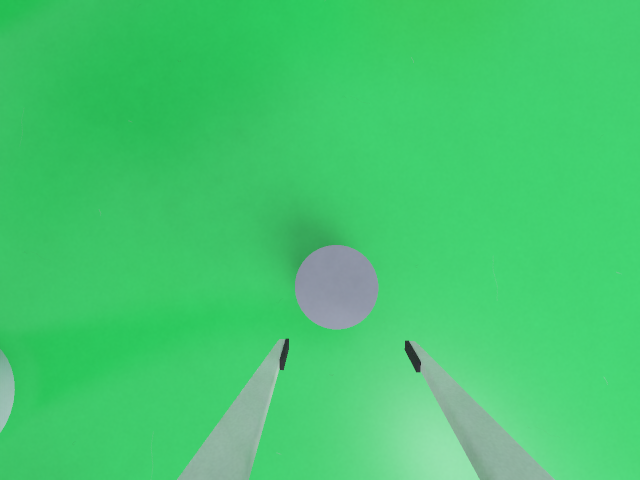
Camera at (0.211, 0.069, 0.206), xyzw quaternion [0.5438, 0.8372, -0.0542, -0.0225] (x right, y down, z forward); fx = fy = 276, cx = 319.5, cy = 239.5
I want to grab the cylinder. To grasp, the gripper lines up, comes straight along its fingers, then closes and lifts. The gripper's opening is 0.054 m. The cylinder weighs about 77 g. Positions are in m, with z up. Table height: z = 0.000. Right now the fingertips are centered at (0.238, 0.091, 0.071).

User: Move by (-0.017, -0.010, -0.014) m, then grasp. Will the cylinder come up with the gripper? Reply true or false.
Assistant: false
